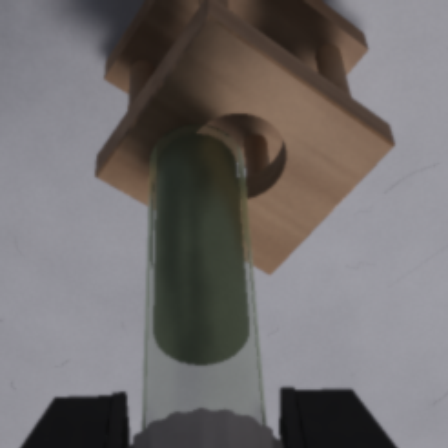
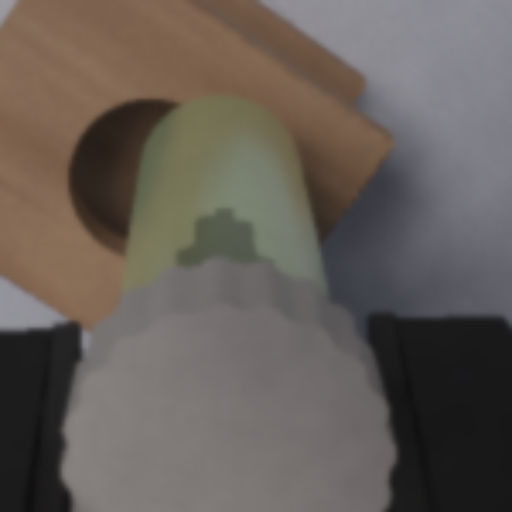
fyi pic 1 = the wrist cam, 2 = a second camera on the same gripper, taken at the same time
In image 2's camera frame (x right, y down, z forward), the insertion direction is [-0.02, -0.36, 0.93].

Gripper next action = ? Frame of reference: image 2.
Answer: Move the gripped piece 6.8 mm left and 0.9 mm toward the bottom of the picture. Then guide it straight in.
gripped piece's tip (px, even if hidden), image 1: [196, 163]
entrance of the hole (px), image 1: [237, 158]
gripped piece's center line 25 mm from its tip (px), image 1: [199, 258]
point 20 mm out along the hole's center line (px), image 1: [243, 232]
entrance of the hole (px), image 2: [151, 181]
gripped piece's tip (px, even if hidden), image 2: [220, 173]
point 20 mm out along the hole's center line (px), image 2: [145, 235]
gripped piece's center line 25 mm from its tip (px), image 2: [222, 240]
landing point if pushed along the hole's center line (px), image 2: [220, 173]
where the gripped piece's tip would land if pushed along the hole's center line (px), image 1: [196, 163]
